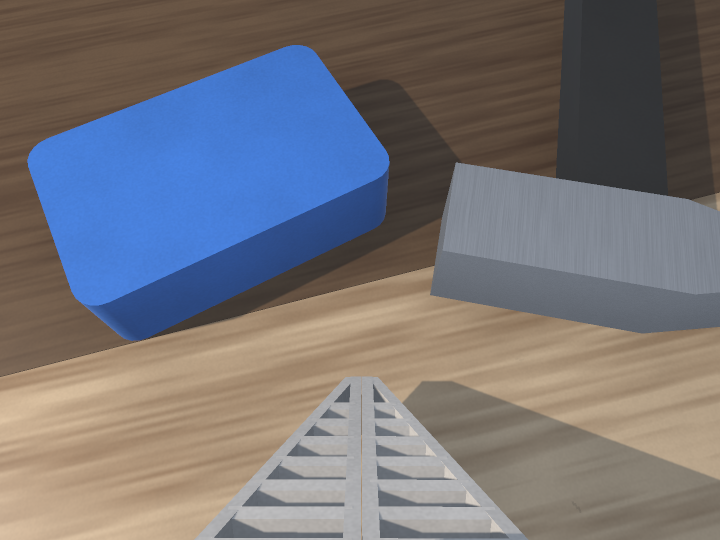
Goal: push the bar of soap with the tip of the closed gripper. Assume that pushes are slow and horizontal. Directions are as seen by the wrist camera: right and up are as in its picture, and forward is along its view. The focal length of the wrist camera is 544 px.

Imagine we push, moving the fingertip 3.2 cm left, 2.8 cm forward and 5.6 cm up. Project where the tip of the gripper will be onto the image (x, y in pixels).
(252, 192)

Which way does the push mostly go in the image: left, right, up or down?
up

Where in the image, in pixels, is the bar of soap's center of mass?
(219, 185)

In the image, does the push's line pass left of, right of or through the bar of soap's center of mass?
Right of it

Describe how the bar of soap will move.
It slides, and turns counterclockwise by about 15° (seen from above).

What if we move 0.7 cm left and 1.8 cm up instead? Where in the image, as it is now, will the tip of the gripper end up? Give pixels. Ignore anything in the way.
(332, 328)

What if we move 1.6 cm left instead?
(294, 403)
